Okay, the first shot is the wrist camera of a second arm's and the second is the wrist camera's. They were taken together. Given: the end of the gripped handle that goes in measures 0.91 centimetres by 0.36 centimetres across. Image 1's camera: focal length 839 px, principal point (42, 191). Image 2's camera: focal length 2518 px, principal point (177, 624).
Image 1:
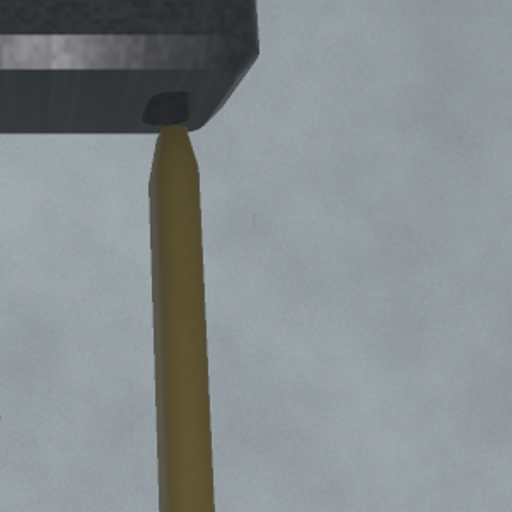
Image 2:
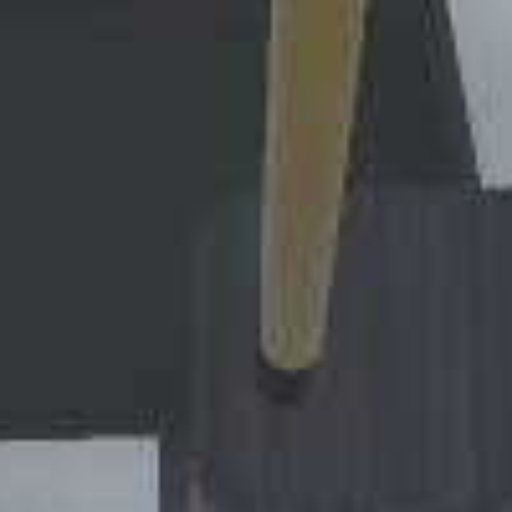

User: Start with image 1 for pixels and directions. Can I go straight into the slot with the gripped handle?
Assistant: Yes. It's lined up and straight, so guide it straight in.
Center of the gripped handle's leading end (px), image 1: (171, 134)
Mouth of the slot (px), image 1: (170, 109)
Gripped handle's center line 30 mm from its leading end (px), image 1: (184, 479)
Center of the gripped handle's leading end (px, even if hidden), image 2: (289, 317)
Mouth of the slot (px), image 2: (288, 329)
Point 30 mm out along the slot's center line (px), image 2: (303, 148)
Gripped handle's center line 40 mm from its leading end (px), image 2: (312, 47)
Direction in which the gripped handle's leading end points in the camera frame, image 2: [0.02, 0.19, 0.98]
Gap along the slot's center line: 2.4 mm
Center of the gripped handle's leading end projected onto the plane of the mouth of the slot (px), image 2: (288, 329)
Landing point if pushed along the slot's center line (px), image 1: (170, 109)
